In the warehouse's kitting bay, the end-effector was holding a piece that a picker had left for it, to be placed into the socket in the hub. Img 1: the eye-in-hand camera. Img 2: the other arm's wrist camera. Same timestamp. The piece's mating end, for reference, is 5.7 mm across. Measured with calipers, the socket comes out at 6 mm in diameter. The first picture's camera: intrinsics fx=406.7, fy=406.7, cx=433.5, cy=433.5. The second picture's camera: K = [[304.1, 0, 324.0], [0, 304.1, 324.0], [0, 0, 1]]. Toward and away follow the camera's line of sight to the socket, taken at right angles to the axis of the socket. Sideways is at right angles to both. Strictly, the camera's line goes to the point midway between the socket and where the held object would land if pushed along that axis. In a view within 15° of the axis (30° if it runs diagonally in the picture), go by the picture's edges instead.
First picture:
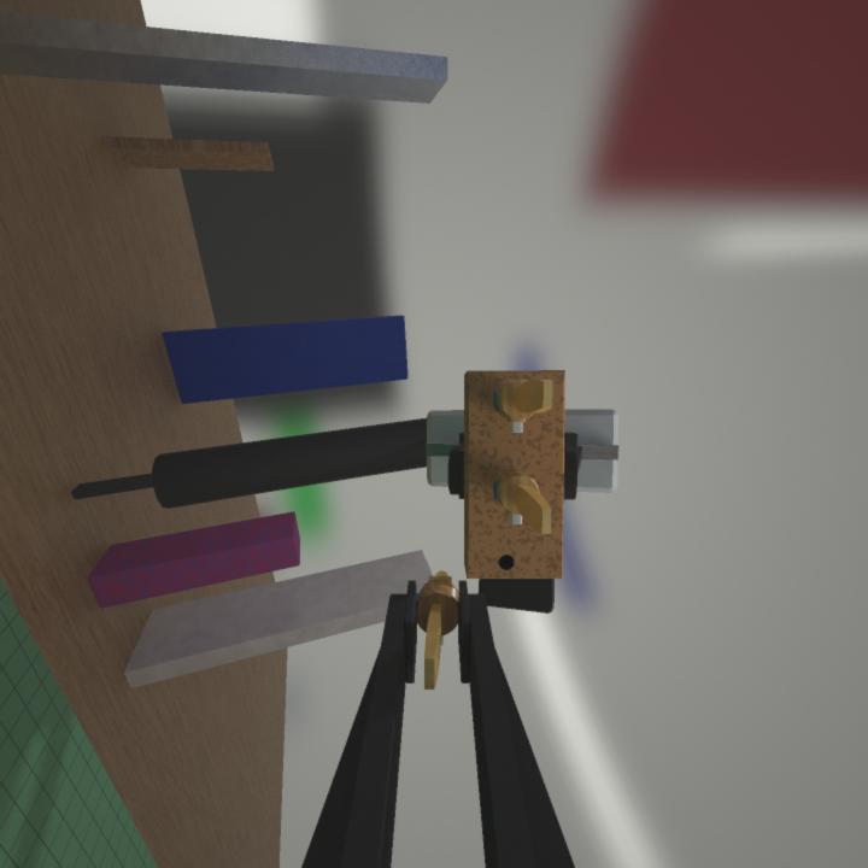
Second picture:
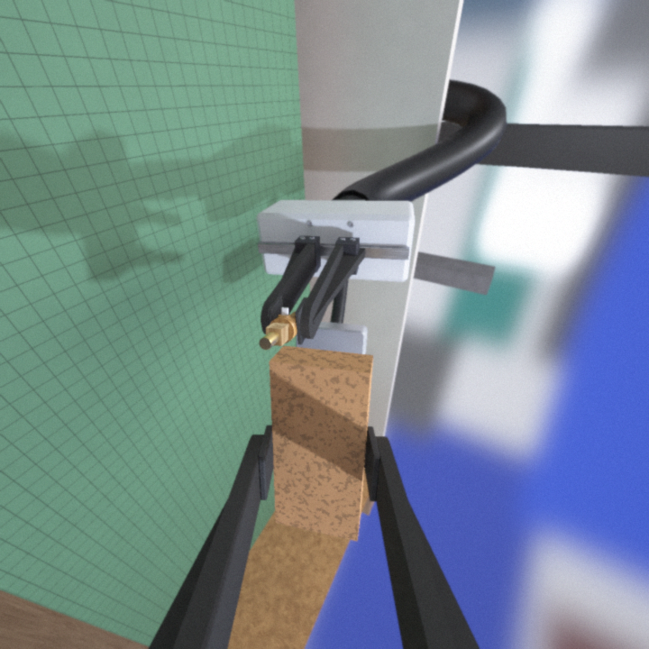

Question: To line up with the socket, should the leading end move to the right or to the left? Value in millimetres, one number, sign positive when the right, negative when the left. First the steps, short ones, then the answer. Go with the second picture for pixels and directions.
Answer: Leading end at [265, 343], socket at [319, 363]
Gap along the axis ≈ 2.7 mm
Pushed straight in, it lands at [262, 346]
Its miss has a component of 55.3 px to the left
Scale that way ≈ 2.43 px/mm
Offset = 55.3 / 2.43 = 22.8 mm
Answer: 22.8
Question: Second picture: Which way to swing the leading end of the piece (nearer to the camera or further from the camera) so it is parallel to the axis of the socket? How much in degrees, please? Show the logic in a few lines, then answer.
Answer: Leading end at [265, 343]
30 mm back along its center line: [285, 327]
If it were straight, that would be at [288, 322]
The difference has a component of 5.8 px further from the camera
At about 1.73 px/mm, that's 5.8 / 1.73 = 3.4 mm
Its back end leans asin(3.4 / 30) = 7° that way, so its leading end points nearer to the camera
Answer: further, 7°
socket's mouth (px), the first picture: [506, 562]
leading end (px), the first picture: [442, 578]
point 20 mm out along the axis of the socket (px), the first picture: [516, 584]
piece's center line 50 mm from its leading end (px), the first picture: [434, 638]
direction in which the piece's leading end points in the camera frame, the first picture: [0.06, 0.05, 1.00]
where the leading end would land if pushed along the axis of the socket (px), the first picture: [441, 575]
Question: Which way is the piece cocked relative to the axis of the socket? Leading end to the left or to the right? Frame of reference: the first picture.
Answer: right
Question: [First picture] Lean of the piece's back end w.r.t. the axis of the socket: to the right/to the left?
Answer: left
